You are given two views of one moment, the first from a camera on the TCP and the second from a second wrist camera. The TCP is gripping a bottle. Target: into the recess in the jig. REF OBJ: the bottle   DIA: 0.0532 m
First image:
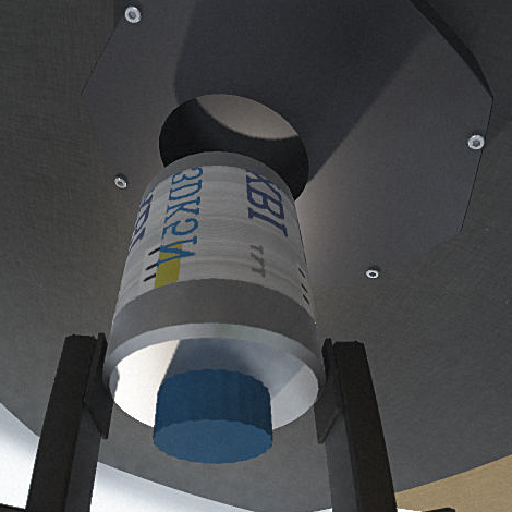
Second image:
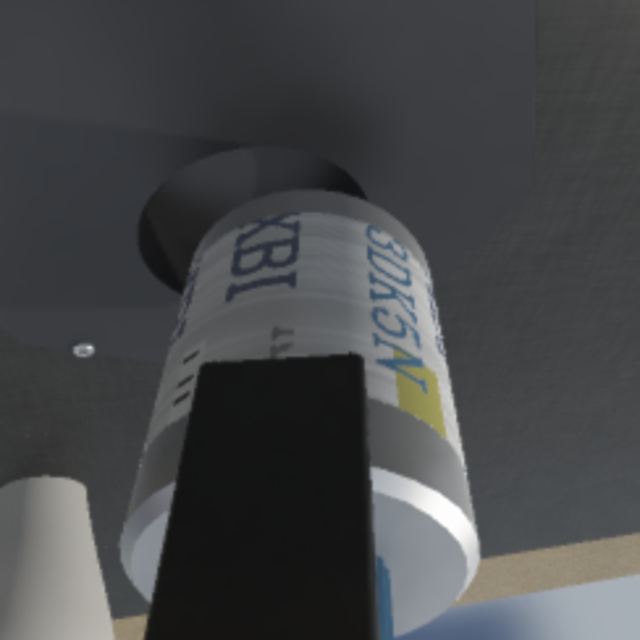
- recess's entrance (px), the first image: (231, 161)
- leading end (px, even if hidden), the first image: (217, 216)
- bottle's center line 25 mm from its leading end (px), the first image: (216, 267)
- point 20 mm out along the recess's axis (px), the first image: (215, 199)
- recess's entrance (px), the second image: (257, 238)
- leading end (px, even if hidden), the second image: (310, 289)
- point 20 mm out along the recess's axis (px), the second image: (267, 305)
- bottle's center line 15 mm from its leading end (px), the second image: (308, 334)
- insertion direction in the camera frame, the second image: [-0.17, -0.82, 0.55]
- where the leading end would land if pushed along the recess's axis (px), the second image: (298, 230)
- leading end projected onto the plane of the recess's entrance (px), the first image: (231, 182)
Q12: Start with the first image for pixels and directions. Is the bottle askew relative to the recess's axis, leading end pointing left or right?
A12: left
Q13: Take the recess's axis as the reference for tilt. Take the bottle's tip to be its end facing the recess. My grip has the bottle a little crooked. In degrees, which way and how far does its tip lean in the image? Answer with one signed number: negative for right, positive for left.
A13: 12°
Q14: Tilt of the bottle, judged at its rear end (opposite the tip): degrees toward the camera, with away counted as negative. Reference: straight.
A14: 13°
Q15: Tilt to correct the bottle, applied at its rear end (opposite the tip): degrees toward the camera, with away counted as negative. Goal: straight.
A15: -13°
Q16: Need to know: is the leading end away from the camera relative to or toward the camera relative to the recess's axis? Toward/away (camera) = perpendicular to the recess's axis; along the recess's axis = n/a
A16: away
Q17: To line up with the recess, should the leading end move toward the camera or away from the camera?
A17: toward
